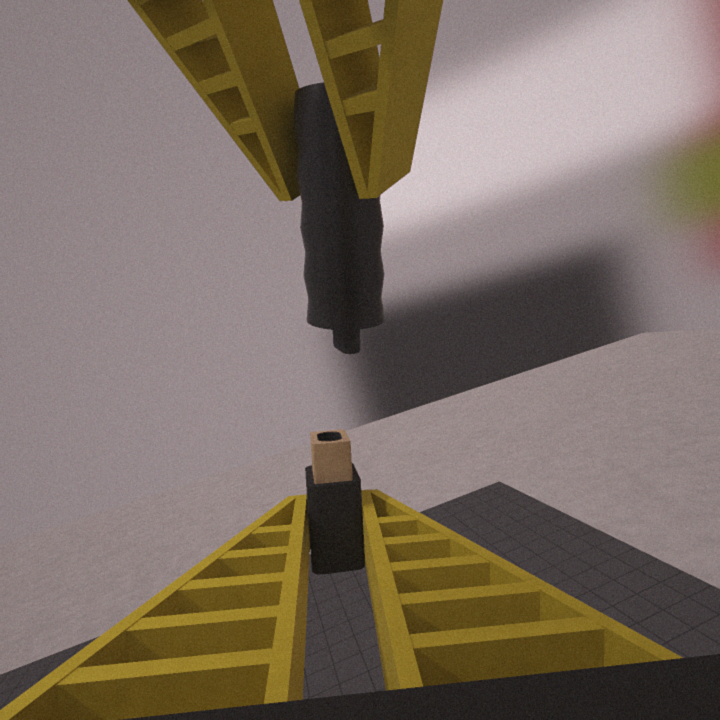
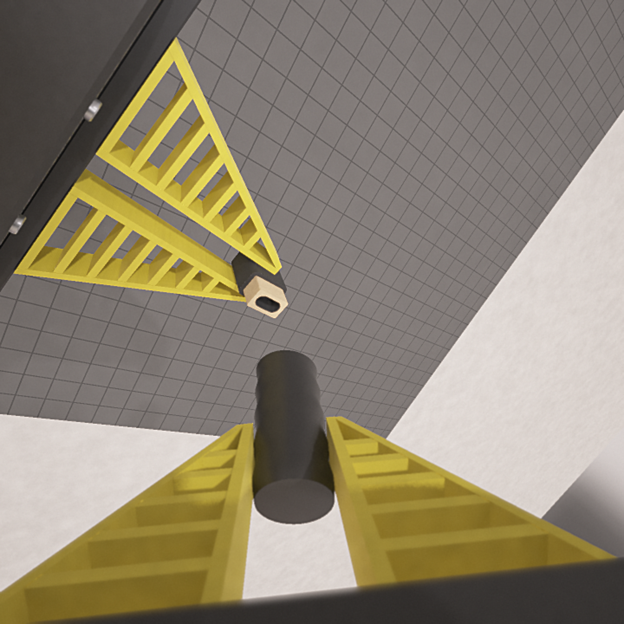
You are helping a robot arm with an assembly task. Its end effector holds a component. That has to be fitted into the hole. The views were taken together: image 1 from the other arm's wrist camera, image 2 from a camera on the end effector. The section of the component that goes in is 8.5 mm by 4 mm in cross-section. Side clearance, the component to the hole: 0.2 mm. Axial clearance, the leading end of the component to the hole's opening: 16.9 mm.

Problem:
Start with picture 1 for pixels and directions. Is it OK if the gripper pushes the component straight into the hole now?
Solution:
Not yet. Tilt the component's rear end 16° further from the camera, pivoting on its tip. Twist it 16° clockwise, as seen from its rear end. Move the component 4.6 mm to the left and 7.2 mm nearer to the camera. Then guide it straight in.

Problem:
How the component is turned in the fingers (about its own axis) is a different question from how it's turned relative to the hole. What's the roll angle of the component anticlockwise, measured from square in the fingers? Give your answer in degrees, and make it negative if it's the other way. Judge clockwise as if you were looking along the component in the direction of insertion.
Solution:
-26

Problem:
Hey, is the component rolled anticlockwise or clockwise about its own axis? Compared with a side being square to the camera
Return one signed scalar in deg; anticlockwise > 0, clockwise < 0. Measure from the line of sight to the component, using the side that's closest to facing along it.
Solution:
22

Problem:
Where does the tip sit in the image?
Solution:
[346, 348]

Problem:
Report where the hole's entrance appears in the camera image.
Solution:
[329, 436]

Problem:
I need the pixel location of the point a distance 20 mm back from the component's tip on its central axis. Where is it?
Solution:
[342, 252]

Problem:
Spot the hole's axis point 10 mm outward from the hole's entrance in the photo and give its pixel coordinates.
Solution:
[326, 386]

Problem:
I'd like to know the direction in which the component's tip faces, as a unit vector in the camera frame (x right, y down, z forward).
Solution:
[0.03, 0.95, 0.32]

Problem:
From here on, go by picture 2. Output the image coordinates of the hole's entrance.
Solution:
[267, 304]

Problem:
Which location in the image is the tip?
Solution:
[286, 359]

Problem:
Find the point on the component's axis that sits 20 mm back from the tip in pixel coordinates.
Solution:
[288, 405]

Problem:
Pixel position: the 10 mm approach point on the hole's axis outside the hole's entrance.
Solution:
[274, 325]

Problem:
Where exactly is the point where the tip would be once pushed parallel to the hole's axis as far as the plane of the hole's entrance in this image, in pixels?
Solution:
[273, 322]

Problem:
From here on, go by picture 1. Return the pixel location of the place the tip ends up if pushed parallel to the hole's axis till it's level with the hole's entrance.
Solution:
[351, 427]

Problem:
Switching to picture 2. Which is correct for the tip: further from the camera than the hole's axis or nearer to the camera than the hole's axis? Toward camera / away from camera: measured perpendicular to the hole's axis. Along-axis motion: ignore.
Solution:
further

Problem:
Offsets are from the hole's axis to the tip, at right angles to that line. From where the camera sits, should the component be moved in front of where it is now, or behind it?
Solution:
in front
